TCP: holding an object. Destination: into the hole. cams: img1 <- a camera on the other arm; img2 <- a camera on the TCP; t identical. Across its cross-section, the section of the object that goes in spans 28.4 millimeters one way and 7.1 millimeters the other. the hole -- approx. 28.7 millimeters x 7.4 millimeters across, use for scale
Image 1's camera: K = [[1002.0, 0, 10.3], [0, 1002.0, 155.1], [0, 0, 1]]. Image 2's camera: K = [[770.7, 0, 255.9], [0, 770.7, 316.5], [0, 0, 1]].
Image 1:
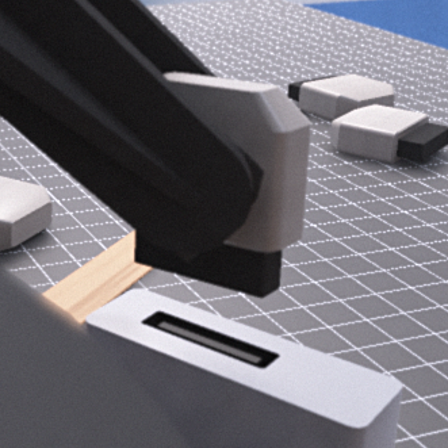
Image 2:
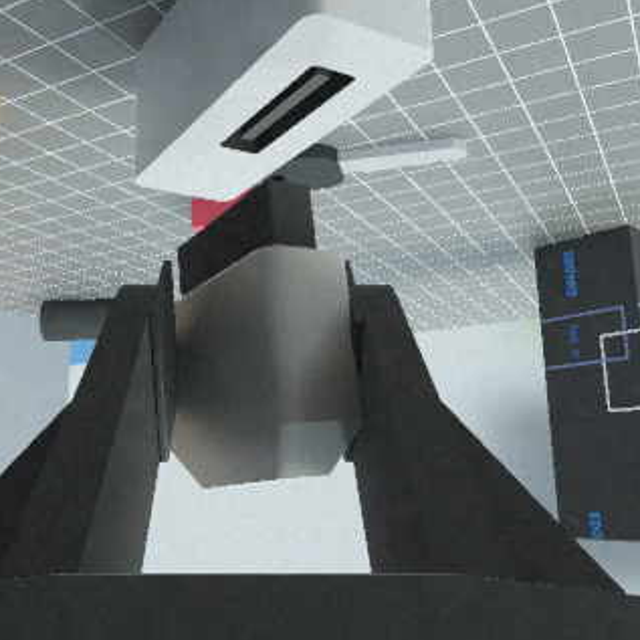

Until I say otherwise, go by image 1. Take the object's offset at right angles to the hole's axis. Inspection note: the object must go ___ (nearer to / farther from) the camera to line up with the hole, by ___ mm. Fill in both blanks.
Farther from, 6.7 mm

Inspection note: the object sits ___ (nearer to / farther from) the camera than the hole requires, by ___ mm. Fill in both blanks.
Nearer to, 6.7 mm
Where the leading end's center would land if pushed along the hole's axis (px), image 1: x=199, y=354
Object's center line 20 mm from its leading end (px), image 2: x=250, y=355
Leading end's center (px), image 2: x=237, y=219
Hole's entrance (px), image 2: x=281, y=114
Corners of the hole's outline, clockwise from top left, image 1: x=138, y=322, x=158, y=309, x=282, y=354, x=263, y=370
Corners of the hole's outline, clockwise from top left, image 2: x=217, y=145, x=313, y=64, x=358, y=77, x=256, y=154

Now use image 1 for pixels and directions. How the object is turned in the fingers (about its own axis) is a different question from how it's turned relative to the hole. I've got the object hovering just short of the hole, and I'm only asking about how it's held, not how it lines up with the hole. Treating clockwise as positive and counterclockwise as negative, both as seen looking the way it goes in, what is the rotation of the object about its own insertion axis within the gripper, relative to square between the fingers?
29.7°

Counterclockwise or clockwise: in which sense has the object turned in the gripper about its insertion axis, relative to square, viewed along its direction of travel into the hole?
Clockwise
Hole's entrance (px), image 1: x=208, y=338
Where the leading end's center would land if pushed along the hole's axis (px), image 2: x=236, y=110
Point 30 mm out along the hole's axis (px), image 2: x=285, y=308
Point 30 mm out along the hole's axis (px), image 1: x=217, y=200

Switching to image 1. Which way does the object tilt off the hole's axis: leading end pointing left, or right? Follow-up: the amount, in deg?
0.7° right

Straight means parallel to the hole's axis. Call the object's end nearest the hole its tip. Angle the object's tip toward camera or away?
away

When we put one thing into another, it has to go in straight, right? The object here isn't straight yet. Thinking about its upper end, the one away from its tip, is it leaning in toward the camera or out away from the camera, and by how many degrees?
Out away from the camera, 4.9 degrees.
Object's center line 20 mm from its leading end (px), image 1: x=209, y=173
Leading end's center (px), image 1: x=204, y=275

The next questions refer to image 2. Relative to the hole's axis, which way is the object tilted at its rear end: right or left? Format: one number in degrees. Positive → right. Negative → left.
4.9

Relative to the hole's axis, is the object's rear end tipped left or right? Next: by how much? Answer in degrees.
4.9° right
